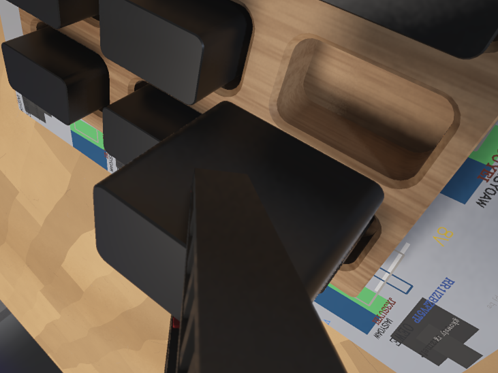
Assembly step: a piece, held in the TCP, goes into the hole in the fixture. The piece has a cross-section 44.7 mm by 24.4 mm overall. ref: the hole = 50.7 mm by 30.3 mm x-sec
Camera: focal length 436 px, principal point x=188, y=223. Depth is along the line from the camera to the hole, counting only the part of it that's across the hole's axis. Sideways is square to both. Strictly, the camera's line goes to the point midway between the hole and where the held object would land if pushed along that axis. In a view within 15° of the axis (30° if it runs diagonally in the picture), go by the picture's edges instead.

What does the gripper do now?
It's lined up and straight, so push it straight in.

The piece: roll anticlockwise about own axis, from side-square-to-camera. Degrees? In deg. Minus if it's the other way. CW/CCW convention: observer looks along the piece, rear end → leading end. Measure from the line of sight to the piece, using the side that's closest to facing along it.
18.8

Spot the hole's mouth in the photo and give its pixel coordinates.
x=351, y=113

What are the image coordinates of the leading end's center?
x=283, y=177

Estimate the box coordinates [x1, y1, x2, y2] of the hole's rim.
[269, 33, 462, 191]

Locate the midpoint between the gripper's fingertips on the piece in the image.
x=206, y=229

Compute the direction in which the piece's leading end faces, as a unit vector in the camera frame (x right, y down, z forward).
[0.62, -0.54, 0.57]

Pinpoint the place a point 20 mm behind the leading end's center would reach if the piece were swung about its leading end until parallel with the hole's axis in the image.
x=238, y=221

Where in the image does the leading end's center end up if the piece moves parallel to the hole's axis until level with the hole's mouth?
x=354, y=108
